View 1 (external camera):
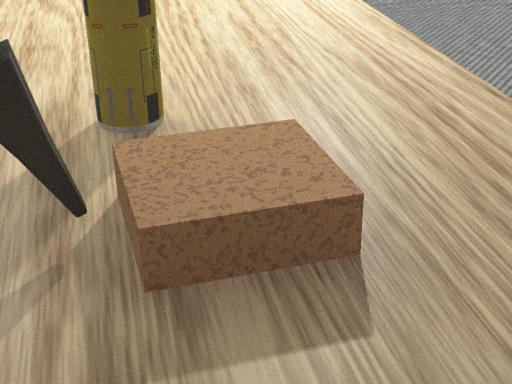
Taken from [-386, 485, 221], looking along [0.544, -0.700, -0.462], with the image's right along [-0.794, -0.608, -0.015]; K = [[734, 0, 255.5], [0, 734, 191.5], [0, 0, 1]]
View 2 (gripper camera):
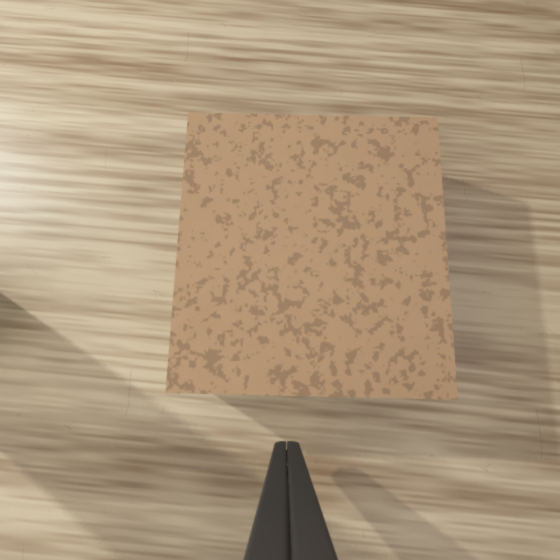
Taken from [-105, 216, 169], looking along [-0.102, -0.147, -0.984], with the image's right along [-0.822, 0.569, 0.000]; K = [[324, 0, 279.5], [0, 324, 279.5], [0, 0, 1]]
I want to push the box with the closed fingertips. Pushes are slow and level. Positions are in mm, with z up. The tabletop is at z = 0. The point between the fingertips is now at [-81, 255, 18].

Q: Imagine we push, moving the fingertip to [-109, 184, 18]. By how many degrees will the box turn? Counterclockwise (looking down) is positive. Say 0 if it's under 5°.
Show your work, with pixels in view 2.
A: The push goes from [286, 446] to [248, 277].
In view 2, it goes mostly up.
The center of mass is at [308, 256].
The push's line passes left of the center of mass.
Pushing up, left of the center of mass, turns it clockwise.
Answer: -21
